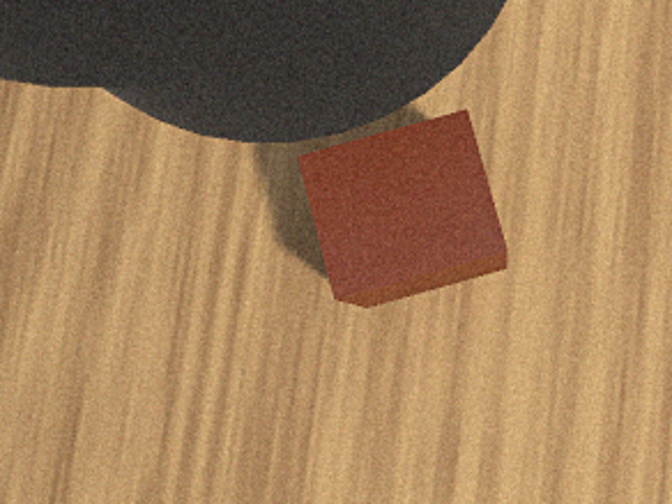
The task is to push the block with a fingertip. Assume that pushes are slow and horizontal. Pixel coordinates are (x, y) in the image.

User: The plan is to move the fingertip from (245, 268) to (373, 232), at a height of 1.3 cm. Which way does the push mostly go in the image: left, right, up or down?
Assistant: right

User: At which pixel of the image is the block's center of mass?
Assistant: (412, 218)

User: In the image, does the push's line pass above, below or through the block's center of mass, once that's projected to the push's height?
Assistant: Through it

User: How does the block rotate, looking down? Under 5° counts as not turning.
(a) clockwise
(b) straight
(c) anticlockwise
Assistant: b
